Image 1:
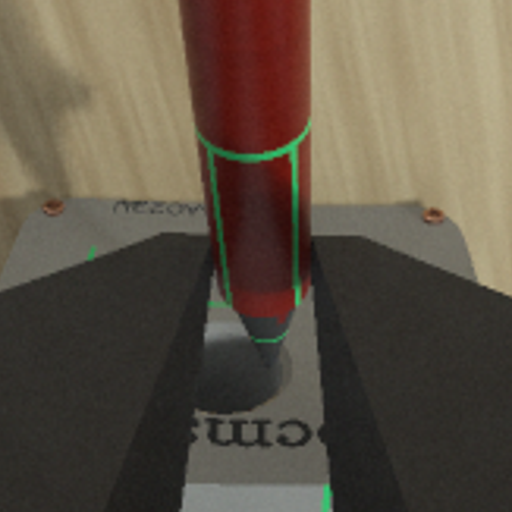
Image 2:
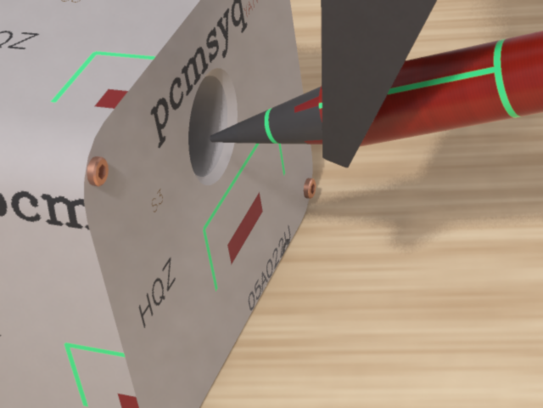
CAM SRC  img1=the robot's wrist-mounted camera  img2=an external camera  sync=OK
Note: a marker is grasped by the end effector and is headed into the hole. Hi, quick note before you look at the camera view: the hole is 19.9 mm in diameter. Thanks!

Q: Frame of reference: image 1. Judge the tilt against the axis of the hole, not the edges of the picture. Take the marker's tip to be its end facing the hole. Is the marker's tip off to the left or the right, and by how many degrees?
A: The right, 3.3°

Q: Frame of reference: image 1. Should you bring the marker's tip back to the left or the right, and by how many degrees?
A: The left, 3.3°

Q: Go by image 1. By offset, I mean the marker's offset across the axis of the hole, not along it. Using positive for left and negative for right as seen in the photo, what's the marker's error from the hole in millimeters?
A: -7.6 mm

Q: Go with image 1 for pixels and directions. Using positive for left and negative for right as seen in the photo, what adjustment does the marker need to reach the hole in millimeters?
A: +7.6 mm

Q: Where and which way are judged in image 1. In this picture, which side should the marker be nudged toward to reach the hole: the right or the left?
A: It should be nudged toward the left.

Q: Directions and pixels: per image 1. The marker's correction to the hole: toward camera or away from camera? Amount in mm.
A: Away from camera, 3.1 mm.

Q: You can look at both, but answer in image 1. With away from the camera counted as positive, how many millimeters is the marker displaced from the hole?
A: -3.1 mm

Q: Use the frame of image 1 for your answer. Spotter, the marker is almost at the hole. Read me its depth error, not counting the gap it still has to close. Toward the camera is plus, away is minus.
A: +3.1 mm

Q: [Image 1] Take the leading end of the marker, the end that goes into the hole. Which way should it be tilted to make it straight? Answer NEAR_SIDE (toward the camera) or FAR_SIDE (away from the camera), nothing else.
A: NEAR_SIDE

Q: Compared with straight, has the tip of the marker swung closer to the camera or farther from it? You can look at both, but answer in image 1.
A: farther

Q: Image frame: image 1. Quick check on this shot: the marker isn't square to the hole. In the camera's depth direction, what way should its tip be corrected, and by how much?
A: Toward the camera, 16.9°
